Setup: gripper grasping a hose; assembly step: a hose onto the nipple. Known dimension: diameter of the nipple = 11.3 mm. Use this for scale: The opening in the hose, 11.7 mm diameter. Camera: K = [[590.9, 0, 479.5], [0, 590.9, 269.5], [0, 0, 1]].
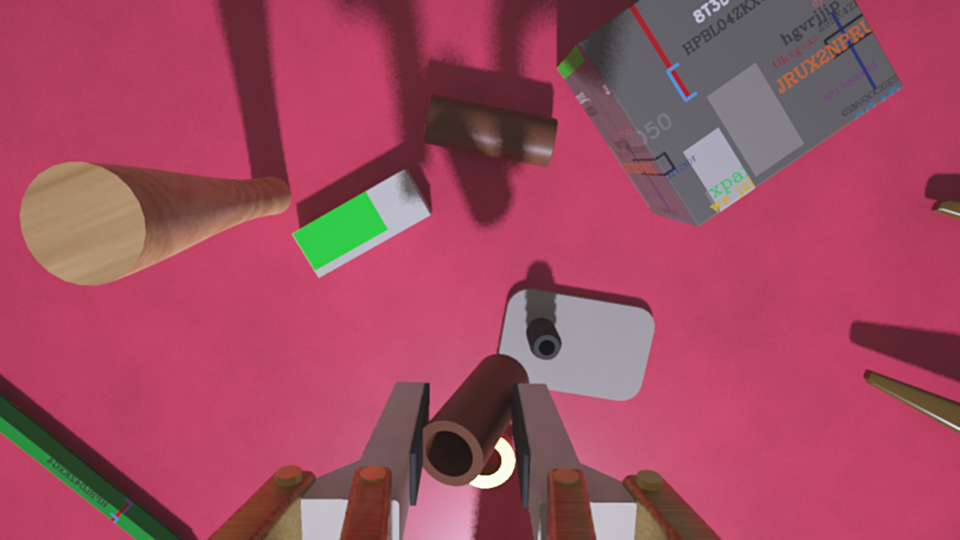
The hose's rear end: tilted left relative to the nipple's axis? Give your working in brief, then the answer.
Leading end at [502, 379]
30 mm back along its center line: [467, 428]
If it were straight, that would be at [507, 423]
The difference has a component of 40.6 px left
At about 4.03 px/mm, that's 40.6 / 4.03 = 10.1 mm
Its rear end leans asin(10.1 / 30) = 20° that way, so its leading end points right
Answer: yes

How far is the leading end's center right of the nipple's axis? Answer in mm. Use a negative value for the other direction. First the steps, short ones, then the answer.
Leading end at [502, 379], nipple at [546, 347]
Gap along the axis ≈ 25.8 mm
Pushed straight on, it lands at [498, 352]
Its miss has a component of 47.6 px left
Scale that way ≈ 2.96 px/mm
Offset = 47.6 / 2.96 = 16.1 mm
Answer: -16.1
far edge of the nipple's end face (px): [549, 359]
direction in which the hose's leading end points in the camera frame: [0.32, -0.23, 0.92]
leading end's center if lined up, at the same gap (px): [557, 374]
